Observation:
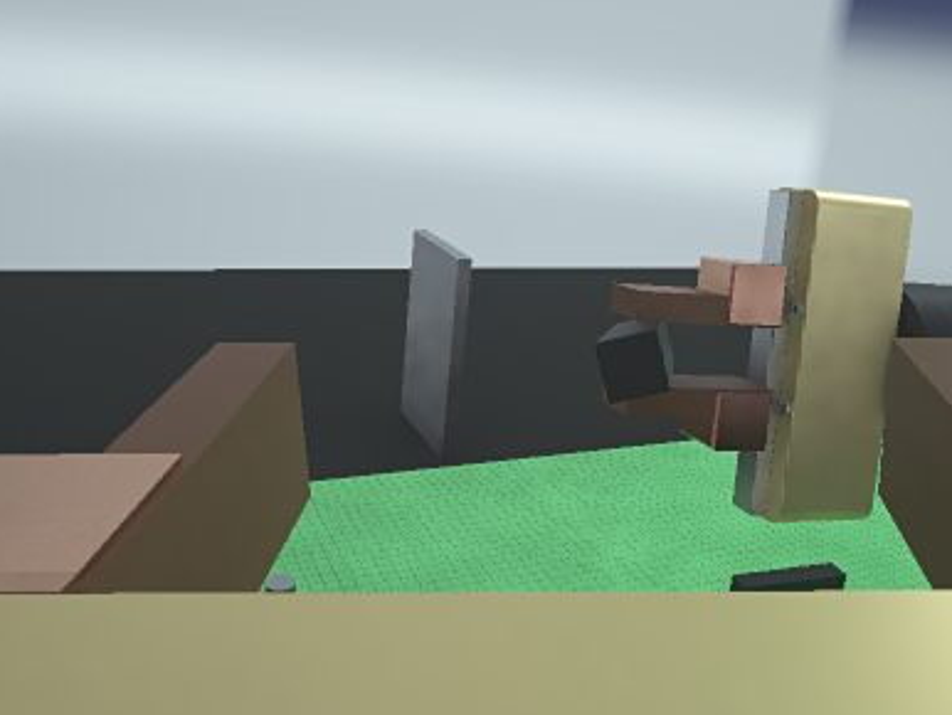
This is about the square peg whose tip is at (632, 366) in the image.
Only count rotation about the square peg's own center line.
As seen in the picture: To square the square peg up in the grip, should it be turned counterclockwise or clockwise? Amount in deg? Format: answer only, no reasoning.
20° clockwise
